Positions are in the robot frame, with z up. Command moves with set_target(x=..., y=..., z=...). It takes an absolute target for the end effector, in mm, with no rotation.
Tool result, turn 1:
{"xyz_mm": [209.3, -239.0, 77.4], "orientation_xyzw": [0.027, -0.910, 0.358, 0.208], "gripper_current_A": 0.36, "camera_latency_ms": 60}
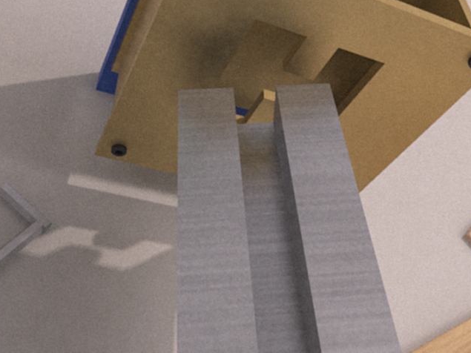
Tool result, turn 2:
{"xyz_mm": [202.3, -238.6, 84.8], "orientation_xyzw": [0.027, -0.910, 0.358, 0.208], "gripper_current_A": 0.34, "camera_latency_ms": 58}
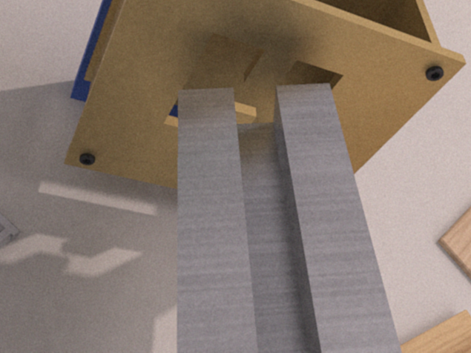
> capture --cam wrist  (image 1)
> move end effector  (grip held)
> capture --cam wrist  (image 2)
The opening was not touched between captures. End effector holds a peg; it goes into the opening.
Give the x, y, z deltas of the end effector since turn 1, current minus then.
[-7.0, 0.4, 7.4]
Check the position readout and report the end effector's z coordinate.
84.8 mm
